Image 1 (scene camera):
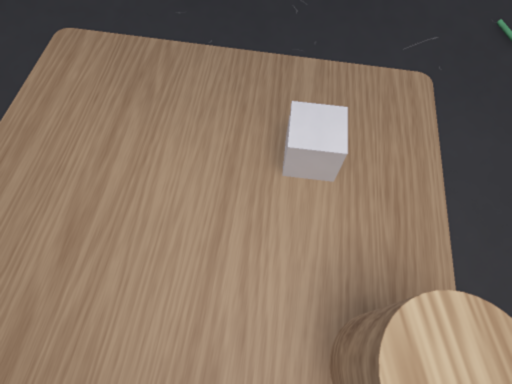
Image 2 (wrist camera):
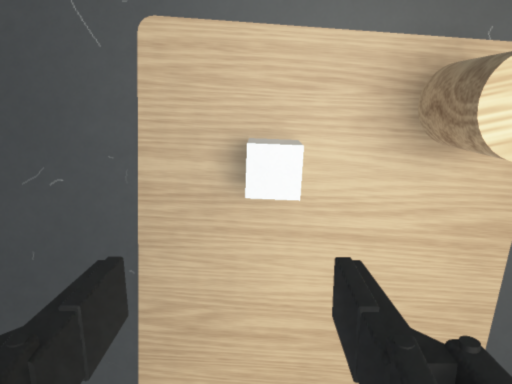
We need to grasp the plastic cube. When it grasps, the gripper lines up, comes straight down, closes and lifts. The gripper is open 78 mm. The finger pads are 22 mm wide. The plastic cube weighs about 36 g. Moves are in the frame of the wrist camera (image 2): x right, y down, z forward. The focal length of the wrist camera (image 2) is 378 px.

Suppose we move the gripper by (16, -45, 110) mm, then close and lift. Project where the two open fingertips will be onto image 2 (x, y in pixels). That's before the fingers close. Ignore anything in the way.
(207, 178) and (323, 178)

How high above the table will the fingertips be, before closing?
16 mm

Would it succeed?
Yes

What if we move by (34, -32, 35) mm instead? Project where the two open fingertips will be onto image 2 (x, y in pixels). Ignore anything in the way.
(223, 199) and (389, 199)

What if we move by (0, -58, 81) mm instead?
(173, 155) and (304, 155)

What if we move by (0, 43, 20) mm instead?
(142, 375) and (323, 376)

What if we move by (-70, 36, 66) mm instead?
(41, 322) and (182, 322)

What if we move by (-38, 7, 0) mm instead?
(26, 306) and (232, 306)

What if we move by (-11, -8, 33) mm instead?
(126, 253) and (294, 253)

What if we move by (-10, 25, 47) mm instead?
(138, 312) and (293, 312)

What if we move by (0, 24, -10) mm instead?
(116, 361) and (338, 362)
